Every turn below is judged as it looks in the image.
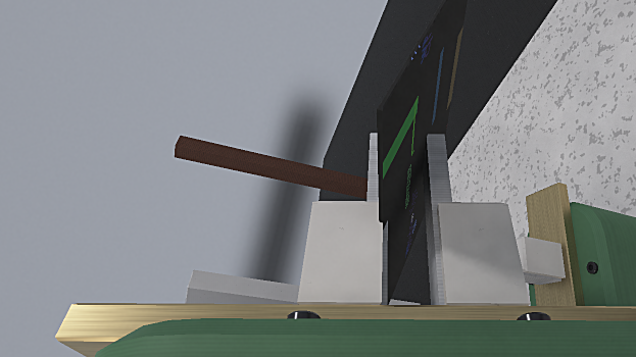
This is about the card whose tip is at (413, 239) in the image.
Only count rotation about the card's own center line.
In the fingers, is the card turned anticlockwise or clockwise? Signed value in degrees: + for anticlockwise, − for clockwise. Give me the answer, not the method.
-22
